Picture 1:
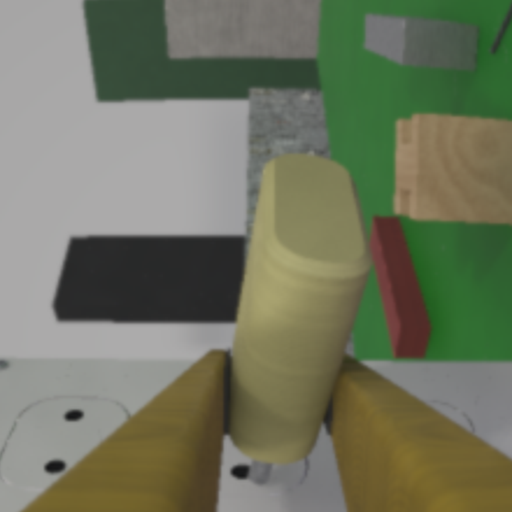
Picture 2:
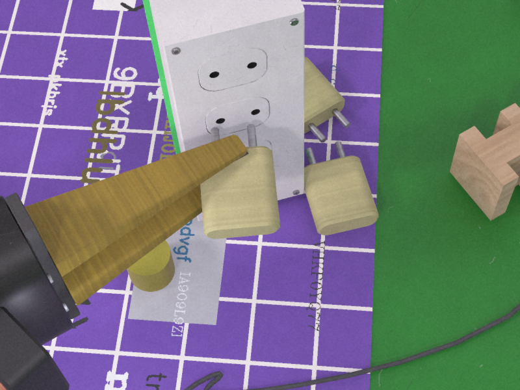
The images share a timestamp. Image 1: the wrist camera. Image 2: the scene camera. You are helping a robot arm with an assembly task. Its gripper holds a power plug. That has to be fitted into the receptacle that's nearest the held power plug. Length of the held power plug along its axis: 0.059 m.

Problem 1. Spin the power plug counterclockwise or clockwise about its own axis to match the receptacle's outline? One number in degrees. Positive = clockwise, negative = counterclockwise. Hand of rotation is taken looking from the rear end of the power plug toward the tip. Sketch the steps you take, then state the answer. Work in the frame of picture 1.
Across its tip, its midline runs from [249, 442] to [268, 444]
Matched to the receptacle, that would run from [249, 442] to [268, 444]
So it's rolled about 0°
So: 0
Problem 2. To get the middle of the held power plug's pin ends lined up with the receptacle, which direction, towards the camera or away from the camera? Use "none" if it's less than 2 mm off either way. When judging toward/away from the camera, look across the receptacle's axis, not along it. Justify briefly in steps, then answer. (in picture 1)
Picture 1: tip at [259, 443], receptacle at [242, 443]
Picture 2: tip at [232, 127], receptacle at [238, 116]
Let g be the gap along the axis, d the offset away from picture 1's camera, and s the offset to the right in picture 1
s ≈ 3.5 mm
In picture 1 it looks 0.1 mm out along the axis: 0.79 g + 0.62 d - 0.01 s = 0.1
In picture 2 it looks -4.3 mm across the axis (right is positive): 0.99 d - 0.12 s = -4.3
Solving: g = 3.2 mm, d = -3.9 mm
So: away
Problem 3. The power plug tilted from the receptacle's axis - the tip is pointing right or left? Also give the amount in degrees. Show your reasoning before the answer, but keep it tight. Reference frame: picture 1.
Tip at [259, 443]
50 mm back along its center line: [305, 245]
If it were straight, that would be at [262, 218]
The difference has a component of 41.3 px right
At about 5.82 px/mm, that's 41.3 / 5.82 = 7.1 mm
Its rear end leans asin(7.1 / 50) = 8° that way, so its tip points left
So: 8° left
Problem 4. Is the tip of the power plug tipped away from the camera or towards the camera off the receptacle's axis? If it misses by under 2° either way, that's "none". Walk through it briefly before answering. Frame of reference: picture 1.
If it were straight, the power plug would be seen about 52° from end-on
It's seen about 42° from end-on
Its rear end leans 52 - 42 = 10° towards the camera, so its tip points away from the camera
So: away
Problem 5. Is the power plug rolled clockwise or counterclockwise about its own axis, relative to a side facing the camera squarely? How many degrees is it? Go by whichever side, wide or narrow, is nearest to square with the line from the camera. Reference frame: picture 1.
9° counterclockwise
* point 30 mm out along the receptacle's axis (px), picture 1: [242, 323]
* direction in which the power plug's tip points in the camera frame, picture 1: [-0.15, 0.75, 0.65]
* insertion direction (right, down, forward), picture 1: [-0.01, 0.86, 0.50]
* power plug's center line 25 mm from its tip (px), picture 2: [236, 170]
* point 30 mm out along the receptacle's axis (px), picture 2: [253, 163]
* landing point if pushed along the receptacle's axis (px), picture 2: [231, 122]
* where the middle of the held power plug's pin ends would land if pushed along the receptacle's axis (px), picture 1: [258, 455]
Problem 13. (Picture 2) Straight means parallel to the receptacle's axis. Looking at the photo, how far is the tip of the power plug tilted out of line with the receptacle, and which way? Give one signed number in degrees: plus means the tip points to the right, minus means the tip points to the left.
11°
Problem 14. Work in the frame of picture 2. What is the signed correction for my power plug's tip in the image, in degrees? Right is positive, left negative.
-11°
